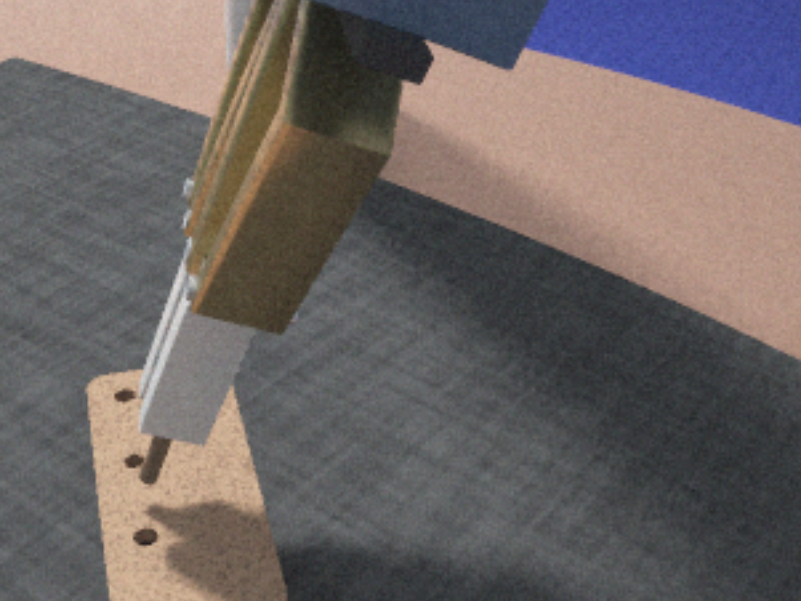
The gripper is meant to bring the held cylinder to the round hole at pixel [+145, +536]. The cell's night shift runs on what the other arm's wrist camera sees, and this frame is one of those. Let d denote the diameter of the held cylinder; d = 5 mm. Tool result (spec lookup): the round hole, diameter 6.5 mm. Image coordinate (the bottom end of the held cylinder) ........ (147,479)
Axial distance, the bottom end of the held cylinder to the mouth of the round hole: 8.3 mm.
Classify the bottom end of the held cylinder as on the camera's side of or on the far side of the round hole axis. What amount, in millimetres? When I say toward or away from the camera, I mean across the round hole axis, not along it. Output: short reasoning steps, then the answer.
Bottom at (147,479), round hole at (145,536)
Gap along the axis ≈ 8.3 mm
Pushed straight in, it lands at (150,501)
Its miss has a component of 34.4 px away from the camera
Scale that way ≈ 2.62 px/mm
Offset = 34.4 / 2.62 = 13.1 mm
So: 13.1 mm to the far side
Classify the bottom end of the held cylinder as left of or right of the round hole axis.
right
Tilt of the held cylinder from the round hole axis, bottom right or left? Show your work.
Bottom at (147,479)
10 mm back along its center line: (157,452)
If it were straight, that would be at (143,451)
The difference has a component of 14.1 px right
At about 3.82 px/mm, that's 14.1 / 3.82 = 3.7 mm
Its top leans asin(3.7 / 10) = 22° that way, so its bottom points left
So: left
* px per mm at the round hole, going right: 3.8
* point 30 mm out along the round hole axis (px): (132,452)
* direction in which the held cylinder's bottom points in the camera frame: [-0.36, 0.65, 0.67]
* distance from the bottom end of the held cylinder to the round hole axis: 13.5 mm
